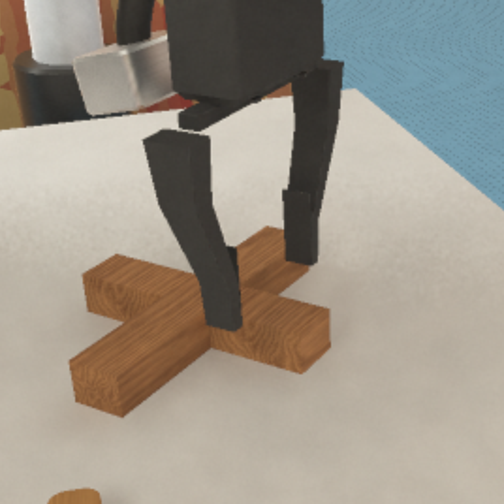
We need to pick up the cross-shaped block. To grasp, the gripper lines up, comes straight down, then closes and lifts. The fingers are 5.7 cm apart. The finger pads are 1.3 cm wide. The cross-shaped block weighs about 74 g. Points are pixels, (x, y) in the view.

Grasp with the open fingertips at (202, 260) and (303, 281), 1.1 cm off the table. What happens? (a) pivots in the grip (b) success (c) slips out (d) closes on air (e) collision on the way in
b
